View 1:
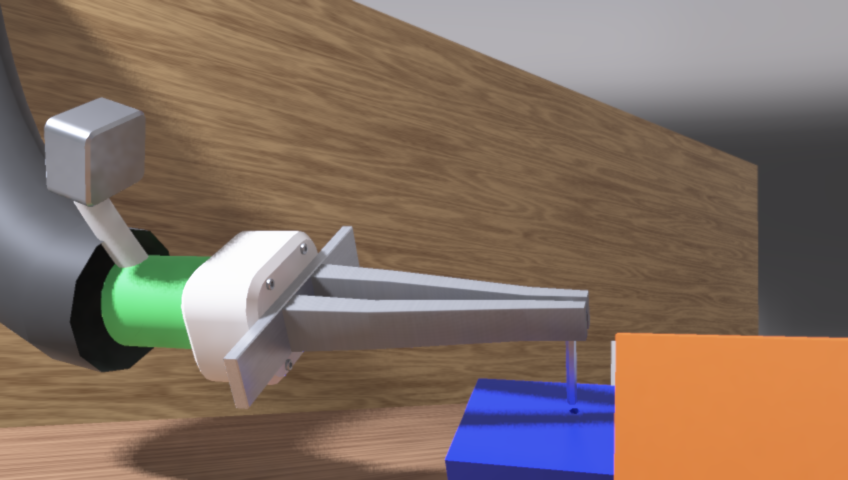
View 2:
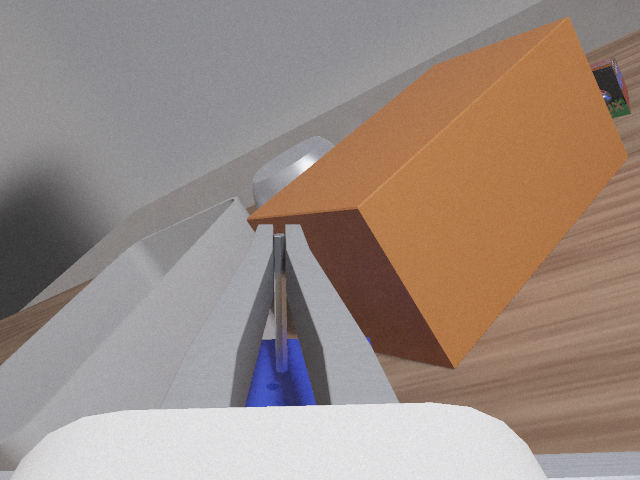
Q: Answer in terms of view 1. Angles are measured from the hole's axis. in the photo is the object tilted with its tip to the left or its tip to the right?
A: left
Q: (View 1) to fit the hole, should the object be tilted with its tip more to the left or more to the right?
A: right
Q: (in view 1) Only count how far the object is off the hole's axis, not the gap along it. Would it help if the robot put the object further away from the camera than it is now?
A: Yes
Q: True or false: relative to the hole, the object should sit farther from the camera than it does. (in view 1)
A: True
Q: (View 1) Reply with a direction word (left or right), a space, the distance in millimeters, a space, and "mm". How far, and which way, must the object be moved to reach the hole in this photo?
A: right 1 mm
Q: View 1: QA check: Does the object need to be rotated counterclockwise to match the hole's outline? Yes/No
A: No
